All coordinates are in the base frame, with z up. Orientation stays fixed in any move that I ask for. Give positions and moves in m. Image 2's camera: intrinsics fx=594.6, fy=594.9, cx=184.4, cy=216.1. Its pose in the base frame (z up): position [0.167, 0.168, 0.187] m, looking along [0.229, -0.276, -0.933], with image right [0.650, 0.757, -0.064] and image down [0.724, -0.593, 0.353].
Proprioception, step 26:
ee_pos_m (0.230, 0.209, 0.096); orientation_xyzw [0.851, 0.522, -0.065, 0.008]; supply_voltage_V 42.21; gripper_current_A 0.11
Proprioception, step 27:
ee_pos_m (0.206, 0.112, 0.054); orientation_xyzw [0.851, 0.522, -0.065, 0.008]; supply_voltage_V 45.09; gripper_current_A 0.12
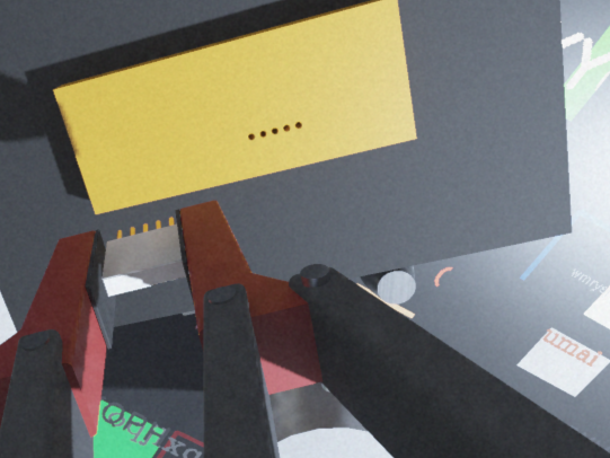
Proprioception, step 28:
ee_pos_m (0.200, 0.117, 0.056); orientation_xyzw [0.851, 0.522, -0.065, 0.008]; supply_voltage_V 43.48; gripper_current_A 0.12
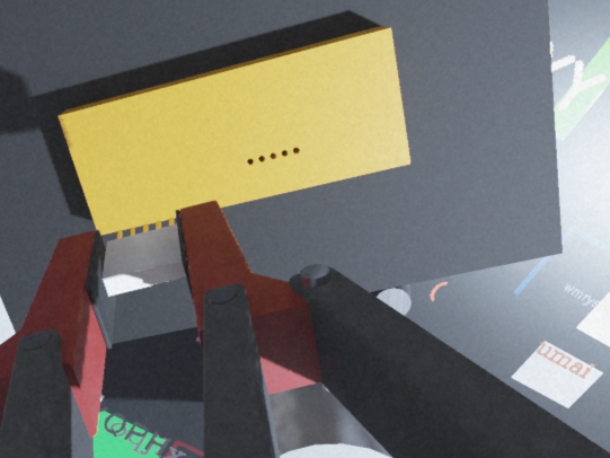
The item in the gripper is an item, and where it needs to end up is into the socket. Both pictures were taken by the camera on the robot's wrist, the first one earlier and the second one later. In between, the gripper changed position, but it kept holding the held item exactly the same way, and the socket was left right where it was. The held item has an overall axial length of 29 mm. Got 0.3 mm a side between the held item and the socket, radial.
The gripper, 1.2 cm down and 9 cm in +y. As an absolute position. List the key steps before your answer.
Now at (0.200, 0.117, 0.056)
Move by (0.000, 0.090, -0.012)
x: 0.200 + 0.000 = 0.200
y: 0.117 + 0.090 = 0.207
z: 0.056 - 0.012 = 0.044
=> (0.200, 0.207, 0.044)
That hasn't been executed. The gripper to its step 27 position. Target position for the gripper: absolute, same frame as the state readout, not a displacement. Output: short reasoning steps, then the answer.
Now at (0.200, 0.117, 0.056)
Move by (0.006, -0.005, -0.002)
x: 0.200 + 0.006 = 0.206
y: 0.117 - 0.005 = 0.112
z: 0.056 - 0.002 = 0.054
=> (0.206, 0.112, 0.054)
